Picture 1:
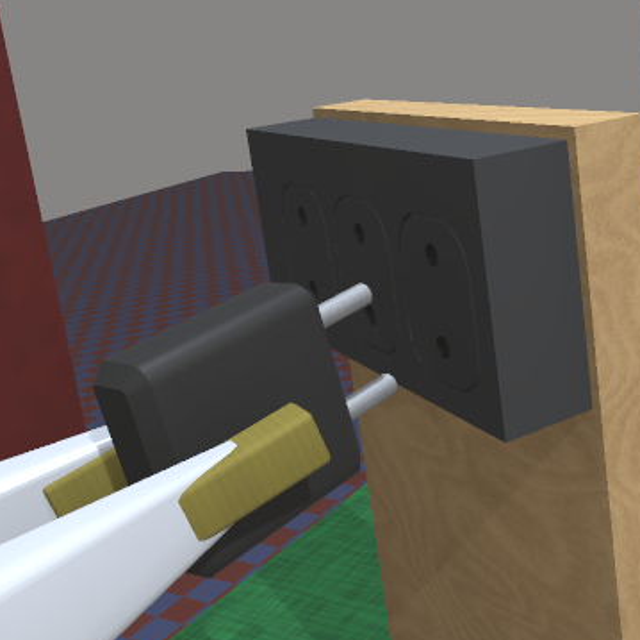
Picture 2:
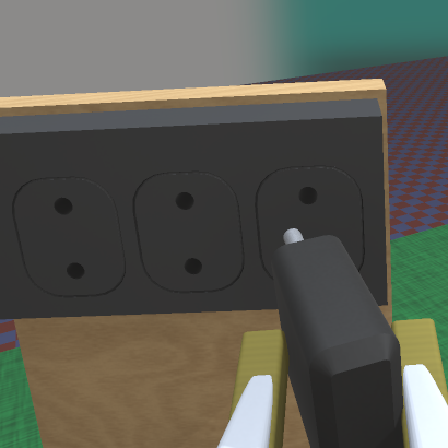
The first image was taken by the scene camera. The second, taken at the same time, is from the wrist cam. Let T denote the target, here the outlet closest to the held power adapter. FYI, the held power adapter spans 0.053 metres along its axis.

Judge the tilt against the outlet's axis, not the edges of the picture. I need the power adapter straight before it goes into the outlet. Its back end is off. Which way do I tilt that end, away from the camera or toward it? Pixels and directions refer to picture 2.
Toward the camera.
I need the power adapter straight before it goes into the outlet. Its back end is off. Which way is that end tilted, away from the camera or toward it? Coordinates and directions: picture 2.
Away from the camera.
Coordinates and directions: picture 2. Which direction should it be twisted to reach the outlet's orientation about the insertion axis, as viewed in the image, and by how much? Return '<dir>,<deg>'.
clockwise,3
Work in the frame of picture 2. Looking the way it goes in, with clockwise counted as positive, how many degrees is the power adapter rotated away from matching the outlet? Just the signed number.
-3
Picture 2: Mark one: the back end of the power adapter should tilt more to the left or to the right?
left
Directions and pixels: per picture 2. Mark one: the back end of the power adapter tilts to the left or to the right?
right
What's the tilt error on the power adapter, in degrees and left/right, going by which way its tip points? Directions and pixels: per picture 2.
18° left
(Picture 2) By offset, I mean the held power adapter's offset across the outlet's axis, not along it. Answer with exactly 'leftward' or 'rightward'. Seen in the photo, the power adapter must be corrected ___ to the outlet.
rightward
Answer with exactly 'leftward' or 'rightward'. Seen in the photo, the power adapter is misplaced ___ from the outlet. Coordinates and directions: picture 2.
leftward
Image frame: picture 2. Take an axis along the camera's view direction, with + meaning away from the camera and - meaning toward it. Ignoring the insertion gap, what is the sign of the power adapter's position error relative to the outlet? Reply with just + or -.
+
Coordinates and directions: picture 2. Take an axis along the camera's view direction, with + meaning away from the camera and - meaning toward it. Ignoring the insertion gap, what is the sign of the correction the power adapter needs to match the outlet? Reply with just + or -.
-
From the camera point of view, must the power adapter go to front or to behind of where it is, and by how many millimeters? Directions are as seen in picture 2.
To front, 5.4 mm
